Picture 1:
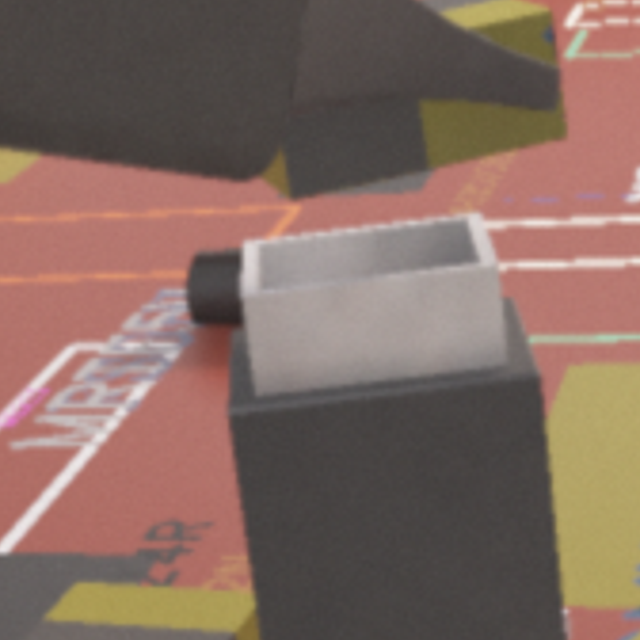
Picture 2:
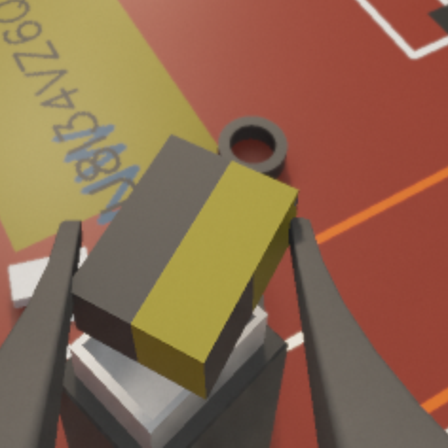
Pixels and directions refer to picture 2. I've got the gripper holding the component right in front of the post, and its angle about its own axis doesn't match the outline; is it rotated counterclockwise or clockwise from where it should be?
It's rotated 16° counterclockwise from where it should be.
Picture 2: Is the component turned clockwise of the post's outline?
No.
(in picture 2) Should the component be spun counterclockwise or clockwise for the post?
Clockwise
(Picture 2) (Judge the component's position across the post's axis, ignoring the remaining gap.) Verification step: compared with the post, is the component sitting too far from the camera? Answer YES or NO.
YES
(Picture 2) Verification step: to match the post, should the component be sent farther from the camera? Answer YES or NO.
NO
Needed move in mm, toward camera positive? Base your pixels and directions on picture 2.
4 mm
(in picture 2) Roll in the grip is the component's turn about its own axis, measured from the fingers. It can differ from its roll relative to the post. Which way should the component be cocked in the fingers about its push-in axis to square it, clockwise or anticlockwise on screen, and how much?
anticlockwise, 30°
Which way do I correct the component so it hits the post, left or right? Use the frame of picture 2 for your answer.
left
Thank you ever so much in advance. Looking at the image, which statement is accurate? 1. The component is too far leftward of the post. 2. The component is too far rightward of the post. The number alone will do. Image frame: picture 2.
2
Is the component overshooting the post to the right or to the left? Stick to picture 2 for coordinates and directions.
right
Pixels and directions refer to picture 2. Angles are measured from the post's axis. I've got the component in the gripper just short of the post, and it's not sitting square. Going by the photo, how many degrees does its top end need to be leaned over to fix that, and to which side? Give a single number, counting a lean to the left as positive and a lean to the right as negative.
-2°
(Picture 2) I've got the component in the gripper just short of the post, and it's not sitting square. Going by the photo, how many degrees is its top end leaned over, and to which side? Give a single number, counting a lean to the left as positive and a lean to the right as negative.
2°
